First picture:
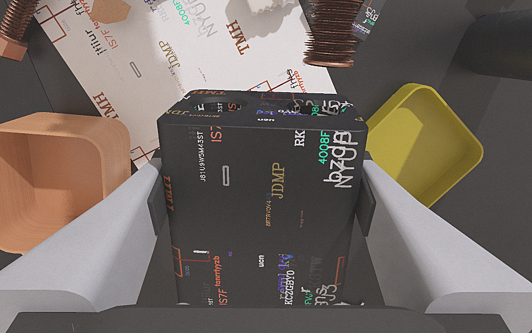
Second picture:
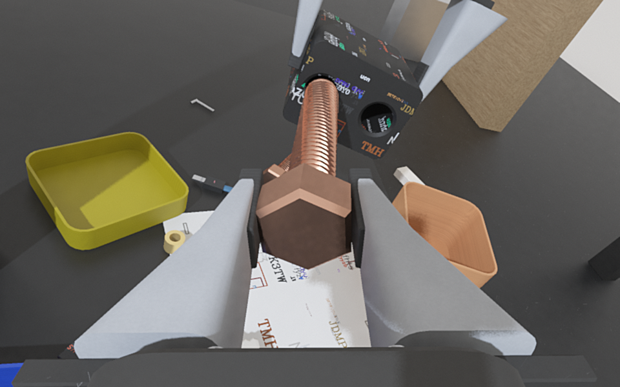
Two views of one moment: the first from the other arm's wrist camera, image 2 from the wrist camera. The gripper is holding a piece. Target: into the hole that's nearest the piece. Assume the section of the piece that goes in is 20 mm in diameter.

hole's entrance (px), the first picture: (316,107)
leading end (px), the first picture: (327,64)
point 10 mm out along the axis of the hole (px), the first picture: (318,83)
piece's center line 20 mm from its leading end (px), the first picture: (335,7)
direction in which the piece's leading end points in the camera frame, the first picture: [-0.07, 0.91, 0.40]
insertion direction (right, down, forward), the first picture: [-0.02, 0.91, 0.42]
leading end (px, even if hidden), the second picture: (321,94)
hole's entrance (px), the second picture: (320,92)
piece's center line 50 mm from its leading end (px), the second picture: (316,134)
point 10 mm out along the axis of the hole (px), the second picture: (320,98)
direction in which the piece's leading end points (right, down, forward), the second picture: [0.07, -0.58, 0.81]
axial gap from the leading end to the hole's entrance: 18.1 mm
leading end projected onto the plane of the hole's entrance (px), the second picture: (321,83)
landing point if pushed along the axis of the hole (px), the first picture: (322,110)
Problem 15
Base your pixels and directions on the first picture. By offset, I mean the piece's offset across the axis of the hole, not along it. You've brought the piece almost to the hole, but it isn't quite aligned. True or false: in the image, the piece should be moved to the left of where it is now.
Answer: True
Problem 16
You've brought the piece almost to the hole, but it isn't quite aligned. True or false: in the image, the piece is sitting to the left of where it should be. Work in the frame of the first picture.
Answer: False
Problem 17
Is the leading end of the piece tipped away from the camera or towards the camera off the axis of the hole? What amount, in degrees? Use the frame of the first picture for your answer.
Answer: towards, 2°
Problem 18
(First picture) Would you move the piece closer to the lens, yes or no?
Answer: No
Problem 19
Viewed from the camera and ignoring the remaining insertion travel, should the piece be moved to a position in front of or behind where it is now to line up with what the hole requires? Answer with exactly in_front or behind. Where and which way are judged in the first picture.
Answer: behind
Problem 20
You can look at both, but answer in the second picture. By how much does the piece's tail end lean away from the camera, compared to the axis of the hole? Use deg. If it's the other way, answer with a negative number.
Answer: 0
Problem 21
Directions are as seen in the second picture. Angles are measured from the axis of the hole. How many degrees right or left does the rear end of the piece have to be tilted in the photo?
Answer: 3° right.
